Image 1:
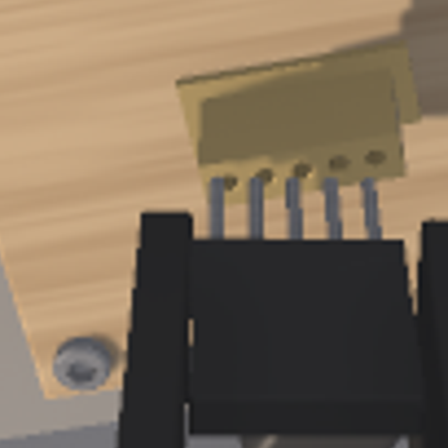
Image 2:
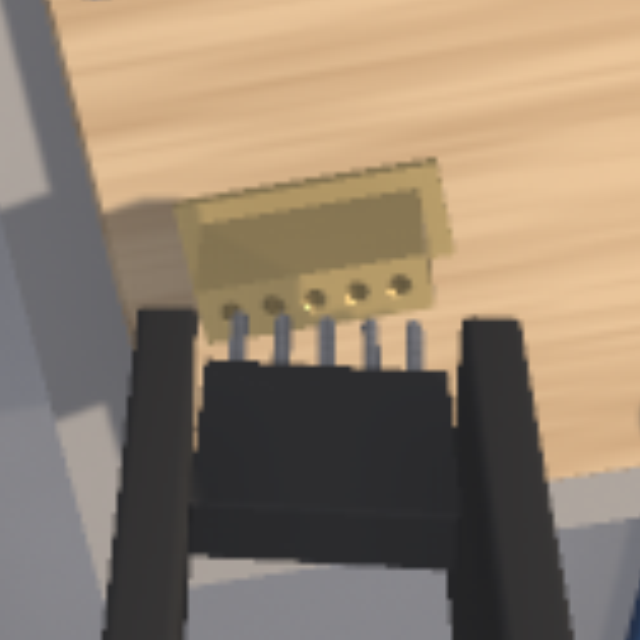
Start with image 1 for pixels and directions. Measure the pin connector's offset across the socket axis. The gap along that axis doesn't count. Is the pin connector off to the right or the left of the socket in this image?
The left
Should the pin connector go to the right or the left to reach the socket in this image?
The right
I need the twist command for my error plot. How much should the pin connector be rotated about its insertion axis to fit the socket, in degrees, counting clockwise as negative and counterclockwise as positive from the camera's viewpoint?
13°
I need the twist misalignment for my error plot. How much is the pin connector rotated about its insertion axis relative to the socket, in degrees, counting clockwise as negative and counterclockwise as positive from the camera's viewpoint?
-13°
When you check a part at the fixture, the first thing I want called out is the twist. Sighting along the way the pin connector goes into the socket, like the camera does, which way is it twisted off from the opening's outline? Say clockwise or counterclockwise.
clockwise
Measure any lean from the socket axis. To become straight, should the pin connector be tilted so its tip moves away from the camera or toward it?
It should be tilted so its tip moves away from the camera.
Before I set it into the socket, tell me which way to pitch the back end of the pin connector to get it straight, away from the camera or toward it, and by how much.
Toward the camera by 3°
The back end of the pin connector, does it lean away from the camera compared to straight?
Yes
